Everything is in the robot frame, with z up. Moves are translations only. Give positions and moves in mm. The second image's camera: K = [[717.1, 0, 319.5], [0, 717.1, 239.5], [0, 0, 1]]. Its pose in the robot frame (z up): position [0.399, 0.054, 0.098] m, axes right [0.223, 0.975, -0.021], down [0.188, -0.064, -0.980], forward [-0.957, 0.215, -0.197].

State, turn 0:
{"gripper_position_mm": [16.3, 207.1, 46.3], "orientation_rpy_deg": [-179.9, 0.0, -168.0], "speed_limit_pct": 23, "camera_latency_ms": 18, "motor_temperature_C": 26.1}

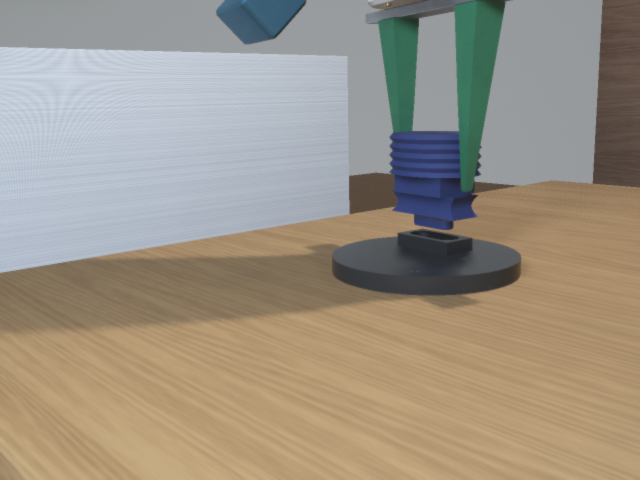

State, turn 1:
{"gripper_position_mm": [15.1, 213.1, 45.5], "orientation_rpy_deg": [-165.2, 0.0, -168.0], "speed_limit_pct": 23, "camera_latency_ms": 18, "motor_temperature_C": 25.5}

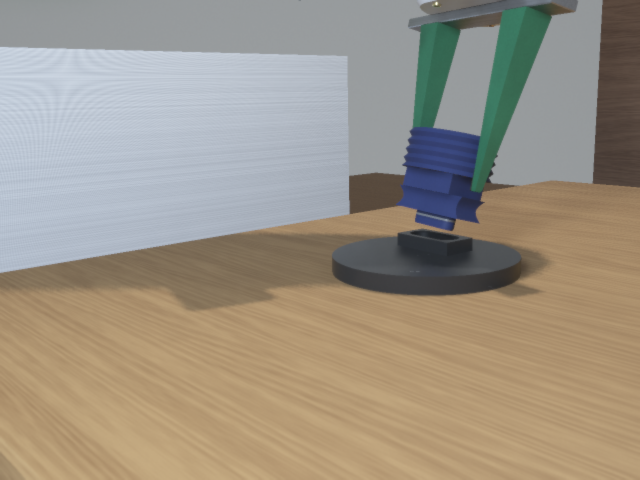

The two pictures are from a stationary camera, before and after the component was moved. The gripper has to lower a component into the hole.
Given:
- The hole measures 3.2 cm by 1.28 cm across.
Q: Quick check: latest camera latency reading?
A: 18 ms
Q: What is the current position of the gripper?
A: [15.1, 213.1, 45.5]
